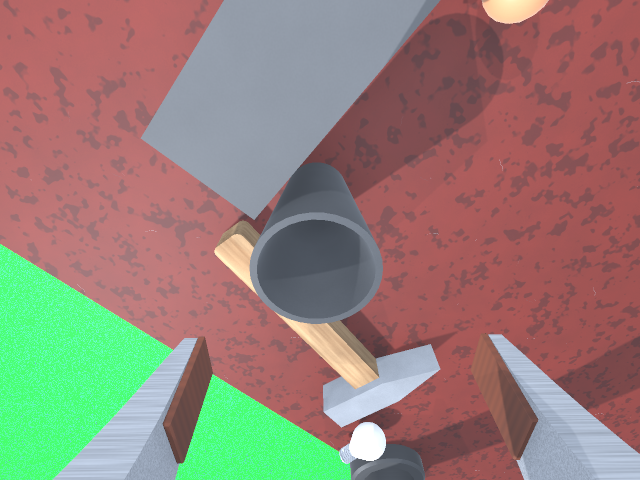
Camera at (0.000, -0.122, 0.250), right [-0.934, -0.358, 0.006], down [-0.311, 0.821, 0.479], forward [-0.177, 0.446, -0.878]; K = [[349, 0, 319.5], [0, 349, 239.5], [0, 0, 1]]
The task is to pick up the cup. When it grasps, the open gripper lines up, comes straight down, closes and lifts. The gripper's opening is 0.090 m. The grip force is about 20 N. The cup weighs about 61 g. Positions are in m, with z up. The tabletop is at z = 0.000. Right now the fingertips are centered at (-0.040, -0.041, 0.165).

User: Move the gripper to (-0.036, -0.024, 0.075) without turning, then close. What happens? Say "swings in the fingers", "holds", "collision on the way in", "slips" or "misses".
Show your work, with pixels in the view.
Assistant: Open fingertips: (238, 254) and (391, 252)
Their height above the table: 0.075 m
Way in: clear.
The fingers overlap it by 0.036 m from their tips.
Width at the pads: 0.062 m
Once gripped, the pads press on it about 10° from head-on.
Weight: about 61 g
Center of mass: (316, 222), 0.011 m horizontally from the middle of where it's gripped
The pads can hold that.
Answer: holds

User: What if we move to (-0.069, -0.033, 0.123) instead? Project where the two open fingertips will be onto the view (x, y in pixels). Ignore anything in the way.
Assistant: (291, 313) and (483, 311)

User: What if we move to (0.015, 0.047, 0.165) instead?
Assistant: (34, 461) and (247, 459)
